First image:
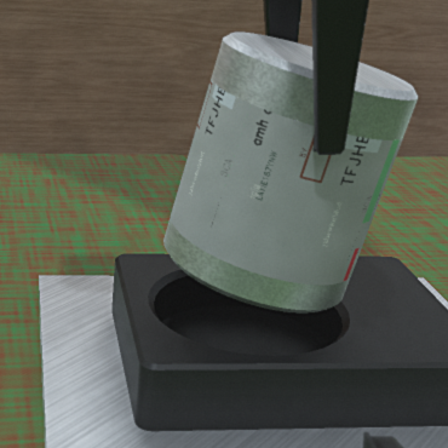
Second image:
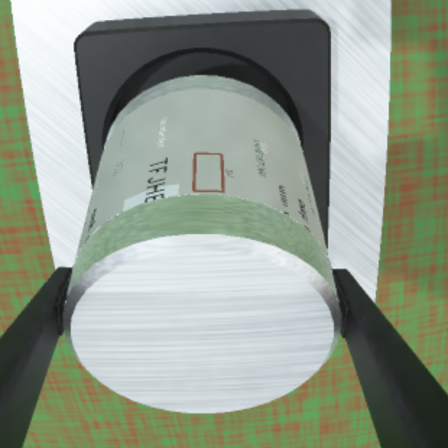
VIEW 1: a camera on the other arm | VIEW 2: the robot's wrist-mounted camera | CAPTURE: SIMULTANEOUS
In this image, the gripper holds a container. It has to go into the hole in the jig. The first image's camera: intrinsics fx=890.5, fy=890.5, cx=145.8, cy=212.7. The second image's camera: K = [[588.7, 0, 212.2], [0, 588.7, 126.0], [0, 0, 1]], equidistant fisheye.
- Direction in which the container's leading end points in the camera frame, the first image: [-0.26, 0.91, 0.32]
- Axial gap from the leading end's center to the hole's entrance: 12.0 mm
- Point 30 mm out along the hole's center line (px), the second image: (201, 188)
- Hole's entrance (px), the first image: (248, 304)
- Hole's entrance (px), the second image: (202, 147)
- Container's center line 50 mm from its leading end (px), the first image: (301, 118)
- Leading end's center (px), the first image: (251, 269)
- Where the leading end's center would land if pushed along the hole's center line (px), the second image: (203, 146)

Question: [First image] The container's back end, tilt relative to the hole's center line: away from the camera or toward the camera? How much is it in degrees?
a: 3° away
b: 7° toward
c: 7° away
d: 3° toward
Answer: a

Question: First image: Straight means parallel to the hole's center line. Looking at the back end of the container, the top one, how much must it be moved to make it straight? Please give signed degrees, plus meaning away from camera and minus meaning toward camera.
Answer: -3°
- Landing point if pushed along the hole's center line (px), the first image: (247, 304)

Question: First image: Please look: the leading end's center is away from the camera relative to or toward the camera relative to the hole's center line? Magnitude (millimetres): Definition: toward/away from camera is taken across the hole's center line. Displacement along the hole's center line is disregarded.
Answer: Away, 0.3 mm
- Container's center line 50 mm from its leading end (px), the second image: (202, 283)
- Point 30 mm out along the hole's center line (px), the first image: (258, 216)
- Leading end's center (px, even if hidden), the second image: (203, 161)
